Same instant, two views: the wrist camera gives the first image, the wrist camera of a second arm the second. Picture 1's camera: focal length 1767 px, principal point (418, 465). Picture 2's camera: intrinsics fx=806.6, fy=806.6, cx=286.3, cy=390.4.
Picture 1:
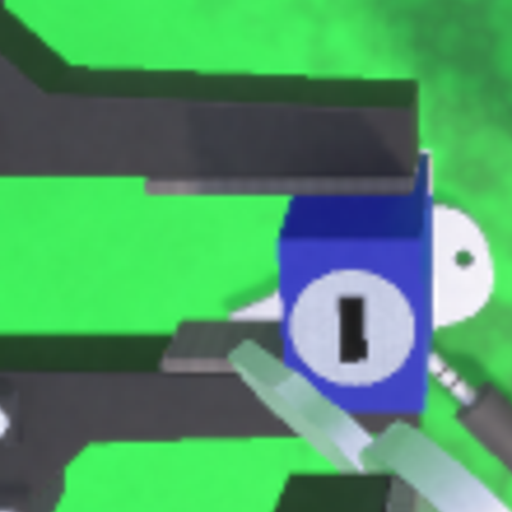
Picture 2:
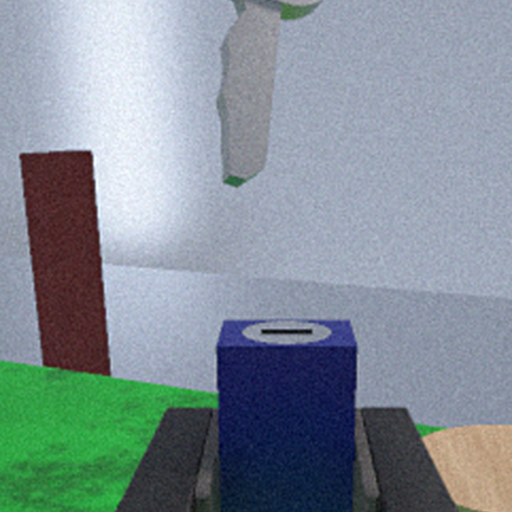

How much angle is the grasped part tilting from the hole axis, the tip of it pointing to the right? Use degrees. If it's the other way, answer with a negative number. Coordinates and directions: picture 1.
-34
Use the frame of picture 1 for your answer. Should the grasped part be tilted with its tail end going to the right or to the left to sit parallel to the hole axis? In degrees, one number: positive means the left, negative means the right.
34
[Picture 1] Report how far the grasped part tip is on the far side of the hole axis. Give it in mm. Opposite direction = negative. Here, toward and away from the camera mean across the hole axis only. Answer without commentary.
-4.5
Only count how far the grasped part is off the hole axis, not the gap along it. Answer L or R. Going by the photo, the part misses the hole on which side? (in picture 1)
L
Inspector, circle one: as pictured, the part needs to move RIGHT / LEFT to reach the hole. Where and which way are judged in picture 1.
Right
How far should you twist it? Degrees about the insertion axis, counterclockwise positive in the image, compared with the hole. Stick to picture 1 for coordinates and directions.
-26
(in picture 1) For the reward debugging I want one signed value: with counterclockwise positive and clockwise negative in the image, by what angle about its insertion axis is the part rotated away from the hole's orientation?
26°
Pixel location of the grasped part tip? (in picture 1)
(242, 355)
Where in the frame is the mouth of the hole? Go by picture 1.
(352, 328)
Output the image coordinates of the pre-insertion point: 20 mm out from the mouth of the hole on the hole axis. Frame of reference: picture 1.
(338, 406)
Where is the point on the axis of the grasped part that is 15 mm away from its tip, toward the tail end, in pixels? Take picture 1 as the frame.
(319, 421)
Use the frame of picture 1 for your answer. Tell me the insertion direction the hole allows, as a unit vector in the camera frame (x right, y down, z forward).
[0.04, -0.46, 0.89]
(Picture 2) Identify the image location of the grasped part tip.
(234, 181)
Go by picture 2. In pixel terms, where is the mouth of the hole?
(286, 332)
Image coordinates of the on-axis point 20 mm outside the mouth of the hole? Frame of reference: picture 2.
(286, 199)
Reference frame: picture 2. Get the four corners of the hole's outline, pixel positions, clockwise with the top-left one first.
(261, 329), (312, 329), (312, 334), (260, 334)
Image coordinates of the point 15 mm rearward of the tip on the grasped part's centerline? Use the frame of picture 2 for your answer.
(244, 85)
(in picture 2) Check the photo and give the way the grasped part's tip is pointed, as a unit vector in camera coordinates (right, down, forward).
[-0.08, 0.96, -0.27]
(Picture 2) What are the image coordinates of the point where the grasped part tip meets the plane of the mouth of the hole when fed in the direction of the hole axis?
(237, 347)
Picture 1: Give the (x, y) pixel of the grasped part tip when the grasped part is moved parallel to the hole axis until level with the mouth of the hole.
(270, 268)
